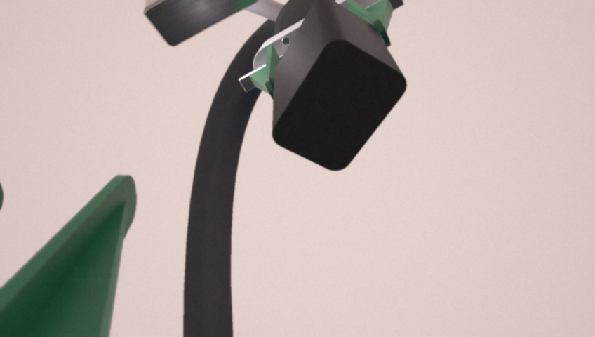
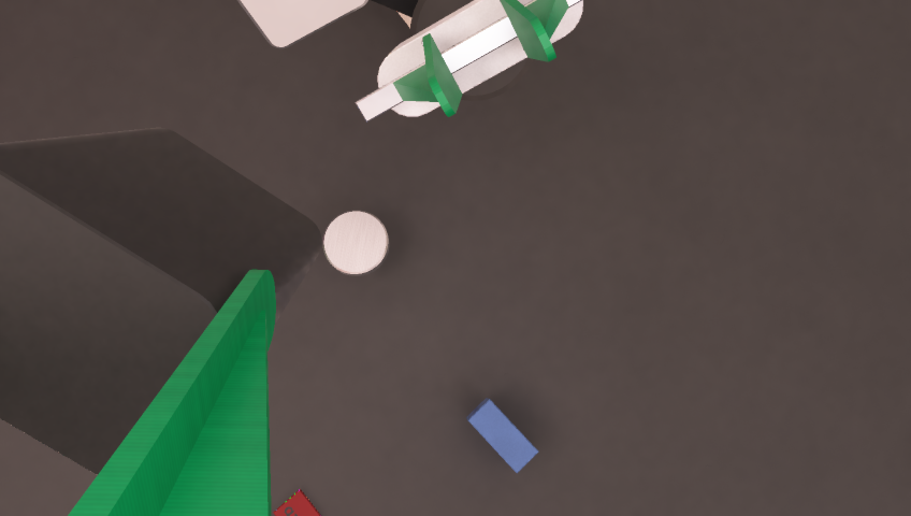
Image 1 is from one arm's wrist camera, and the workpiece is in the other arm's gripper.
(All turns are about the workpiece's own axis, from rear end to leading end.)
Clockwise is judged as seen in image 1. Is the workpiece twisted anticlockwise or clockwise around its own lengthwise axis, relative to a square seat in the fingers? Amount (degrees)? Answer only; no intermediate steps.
Anticlockwise, 31 degrees
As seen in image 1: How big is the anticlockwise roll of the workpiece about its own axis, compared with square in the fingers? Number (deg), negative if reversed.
31
